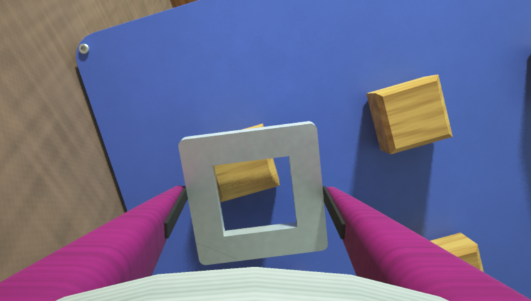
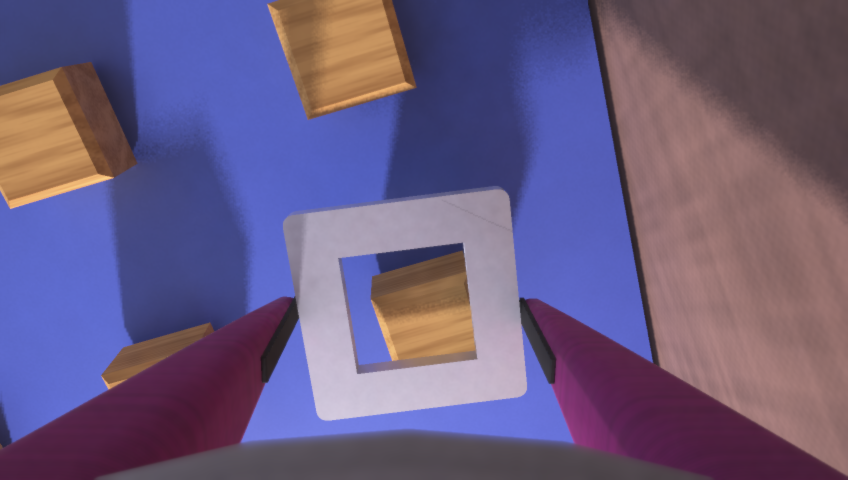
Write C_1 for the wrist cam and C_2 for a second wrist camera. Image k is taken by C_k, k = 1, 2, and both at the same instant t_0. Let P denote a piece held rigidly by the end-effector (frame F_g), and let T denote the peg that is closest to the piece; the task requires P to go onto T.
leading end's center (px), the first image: [255, 192]
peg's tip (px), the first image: [240, 165]
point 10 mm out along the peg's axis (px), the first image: [238, 169]
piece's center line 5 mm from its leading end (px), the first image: [255, 197]
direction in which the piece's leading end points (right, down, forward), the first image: [-0.02, -0.24, 0.97]
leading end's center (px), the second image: [409, 302]
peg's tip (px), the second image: [433, 332]
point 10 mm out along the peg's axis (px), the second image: [436, 352]
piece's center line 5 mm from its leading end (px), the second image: [409, 309]
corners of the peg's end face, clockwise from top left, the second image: [380, 307], [463, 283], [484, 356], [405, 378]
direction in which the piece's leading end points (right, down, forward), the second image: [-0.02, -0.24, 0.97]
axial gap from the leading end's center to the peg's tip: 3.8 mm
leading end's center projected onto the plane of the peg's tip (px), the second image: [408, 295]
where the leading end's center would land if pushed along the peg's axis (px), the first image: [256, 190]

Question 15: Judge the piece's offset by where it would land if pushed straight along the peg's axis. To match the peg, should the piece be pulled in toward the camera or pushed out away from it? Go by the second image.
Pushed out

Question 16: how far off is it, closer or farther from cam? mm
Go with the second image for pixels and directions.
closer, 10.7 mm

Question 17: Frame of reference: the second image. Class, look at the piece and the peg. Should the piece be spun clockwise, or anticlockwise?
anticlockwise

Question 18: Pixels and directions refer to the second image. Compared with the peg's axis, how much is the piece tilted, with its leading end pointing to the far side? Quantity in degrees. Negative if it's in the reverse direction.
6

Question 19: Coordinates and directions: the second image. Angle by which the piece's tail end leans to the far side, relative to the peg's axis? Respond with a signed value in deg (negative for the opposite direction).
-6

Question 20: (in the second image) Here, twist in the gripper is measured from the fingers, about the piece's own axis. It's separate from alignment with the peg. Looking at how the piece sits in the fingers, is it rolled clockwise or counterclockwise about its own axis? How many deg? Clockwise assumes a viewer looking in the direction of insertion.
counterclockwise, 8 deg

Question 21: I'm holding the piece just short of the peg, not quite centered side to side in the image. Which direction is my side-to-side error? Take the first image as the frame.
Rightward.

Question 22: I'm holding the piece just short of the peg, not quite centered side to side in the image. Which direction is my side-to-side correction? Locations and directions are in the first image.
Leftward.
